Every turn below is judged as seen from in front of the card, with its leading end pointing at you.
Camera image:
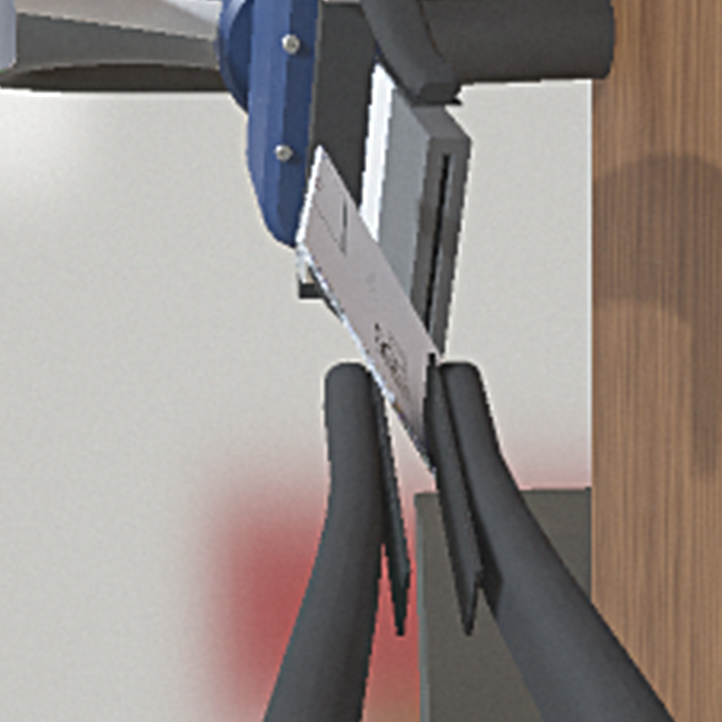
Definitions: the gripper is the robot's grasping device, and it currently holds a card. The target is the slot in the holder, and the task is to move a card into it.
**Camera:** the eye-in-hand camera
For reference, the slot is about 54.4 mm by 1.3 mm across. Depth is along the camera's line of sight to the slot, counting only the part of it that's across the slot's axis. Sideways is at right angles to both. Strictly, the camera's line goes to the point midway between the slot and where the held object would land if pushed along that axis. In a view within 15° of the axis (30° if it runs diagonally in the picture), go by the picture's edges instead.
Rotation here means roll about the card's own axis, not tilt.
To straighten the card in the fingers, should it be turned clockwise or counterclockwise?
Counterclockwise
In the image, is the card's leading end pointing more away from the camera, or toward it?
Away
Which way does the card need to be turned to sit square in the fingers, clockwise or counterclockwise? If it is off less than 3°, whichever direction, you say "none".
Counterclockwise
